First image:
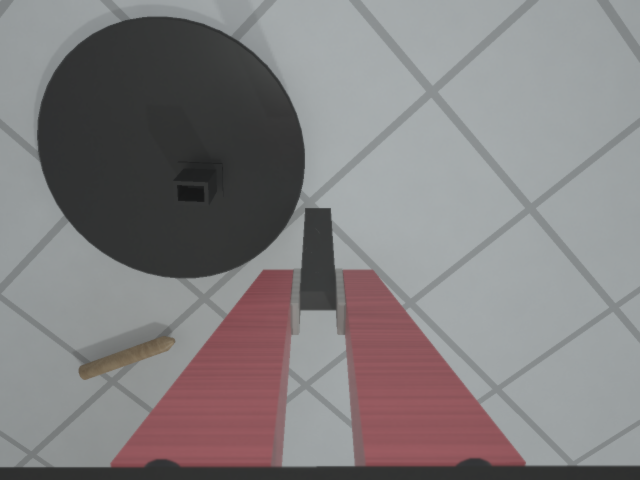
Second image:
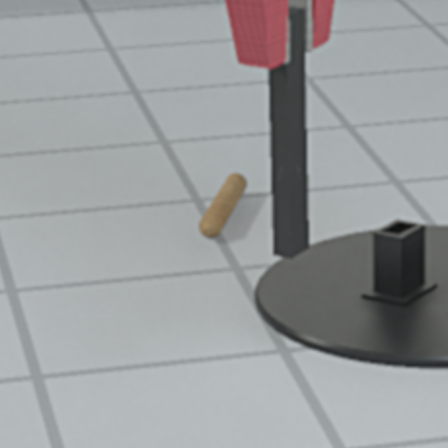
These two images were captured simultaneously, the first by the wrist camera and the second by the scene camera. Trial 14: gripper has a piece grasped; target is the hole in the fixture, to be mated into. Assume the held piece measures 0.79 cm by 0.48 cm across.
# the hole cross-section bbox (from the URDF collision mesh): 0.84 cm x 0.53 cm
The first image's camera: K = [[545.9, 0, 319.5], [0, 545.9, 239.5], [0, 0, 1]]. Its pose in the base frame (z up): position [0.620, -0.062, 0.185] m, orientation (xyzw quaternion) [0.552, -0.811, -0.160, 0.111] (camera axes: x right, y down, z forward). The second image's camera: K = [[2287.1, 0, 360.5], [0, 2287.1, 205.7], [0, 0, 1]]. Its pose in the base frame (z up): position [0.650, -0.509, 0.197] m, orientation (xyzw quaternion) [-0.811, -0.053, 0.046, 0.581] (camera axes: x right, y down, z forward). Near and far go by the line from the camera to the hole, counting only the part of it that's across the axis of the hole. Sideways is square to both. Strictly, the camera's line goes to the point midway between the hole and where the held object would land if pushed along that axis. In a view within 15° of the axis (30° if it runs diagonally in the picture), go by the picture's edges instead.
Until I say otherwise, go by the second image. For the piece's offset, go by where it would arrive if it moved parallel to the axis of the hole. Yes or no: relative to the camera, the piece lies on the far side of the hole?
No
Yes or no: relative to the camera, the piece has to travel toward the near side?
No
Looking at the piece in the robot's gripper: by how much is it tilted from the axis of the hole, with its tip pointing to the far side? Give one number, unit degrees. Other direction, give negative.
0.0
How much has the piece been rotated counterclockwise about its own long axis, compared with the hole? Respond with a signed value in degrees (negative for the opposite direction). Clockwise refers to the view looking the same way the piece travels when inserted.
+2.5
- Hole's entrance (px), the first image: (190, 193)
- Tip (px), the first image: (318, 215)
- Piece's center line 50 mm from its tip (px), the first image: (318, 291)
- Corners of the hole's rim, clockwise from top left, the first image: (177, 185), (204, 186), (204, 202), (177, 200)
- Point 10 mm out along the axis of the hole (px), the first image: (183, 203)
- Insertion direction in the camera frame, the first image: [0.00, -0.38, 0.92]
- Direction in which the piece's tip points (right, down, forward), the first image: [0.00, -0.38, 0.92]
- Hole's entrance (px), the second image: (399, 228)
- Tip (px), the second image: (291, 251)
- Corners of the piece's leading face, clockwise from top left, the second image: (272, 255), (291, 244), (309, 248), (291, 259)
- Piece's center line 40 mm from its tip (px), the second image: (287, 77)
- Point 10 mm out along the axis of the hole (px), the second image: (398, 187)
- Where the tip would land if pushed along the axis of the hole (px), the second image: (292, 277)
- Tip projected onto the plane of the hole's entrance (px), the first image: (318, 209)
